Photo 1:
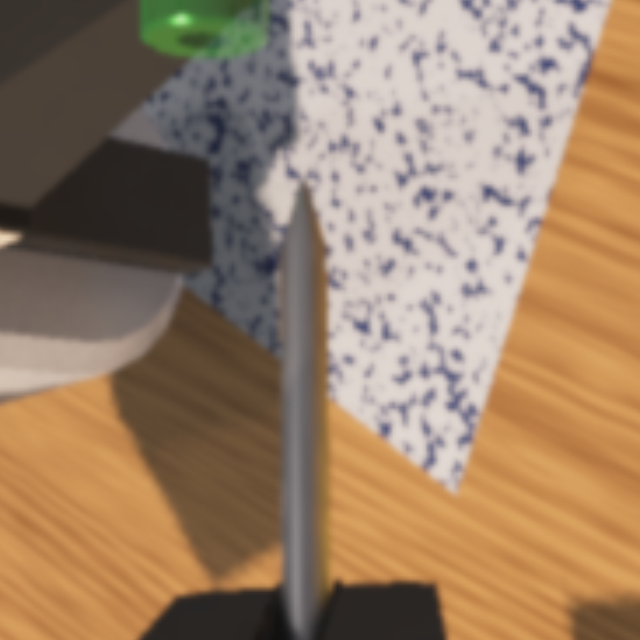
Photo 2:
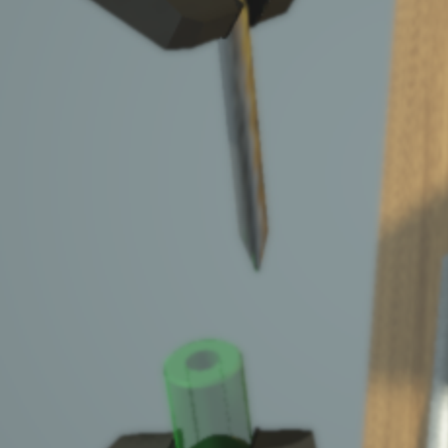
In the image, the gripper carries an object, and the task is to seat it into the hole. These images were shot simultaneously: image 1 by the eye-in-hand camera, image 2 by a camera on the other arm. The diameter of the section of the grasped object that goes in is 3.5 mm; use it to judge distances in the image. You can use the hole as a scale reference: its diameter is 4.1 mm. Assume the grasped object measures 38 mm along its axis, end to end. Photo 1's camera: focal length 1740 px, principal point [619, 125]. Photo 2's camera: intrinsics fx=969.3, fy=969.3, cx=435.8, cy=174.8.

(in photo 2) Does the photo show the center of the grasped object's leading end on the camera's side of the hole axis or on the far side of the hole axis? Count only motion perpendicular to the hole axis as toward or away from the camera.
Far side
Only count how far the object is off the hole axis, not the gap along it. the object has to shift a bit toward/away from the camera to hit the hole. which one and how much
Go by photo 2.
toward, 2 mm
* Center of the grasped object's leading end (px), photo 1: [303, 180]
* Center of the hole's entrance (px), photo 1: [204, 40]
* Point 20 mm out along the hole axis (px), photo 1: [199, 301]
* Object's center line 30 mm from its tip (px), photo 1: [306, 585]
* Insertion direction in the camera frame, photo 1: [-0.04, -0.96, 0.27]
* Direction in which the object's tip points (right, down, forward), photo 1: [-0.05, -0.96, 0.26]
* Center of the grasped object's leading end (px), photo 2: [257, 271]
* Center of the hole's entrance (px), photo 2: [202, 360]
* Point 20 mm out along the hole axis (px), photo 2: [181, 214]
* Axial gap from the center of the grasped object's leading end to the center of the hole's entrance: 10 mm
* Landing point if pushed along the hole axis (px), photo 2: [265, 342]
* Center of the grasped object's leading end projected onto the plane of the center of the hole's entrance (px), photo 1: [304, 52]
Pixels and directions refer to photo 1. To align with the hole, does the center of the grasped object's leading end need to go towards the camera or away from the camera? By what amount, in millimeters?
Towards, 2 mm
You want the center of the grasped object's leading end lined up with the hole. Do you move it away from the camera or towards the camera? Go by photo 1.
Towards
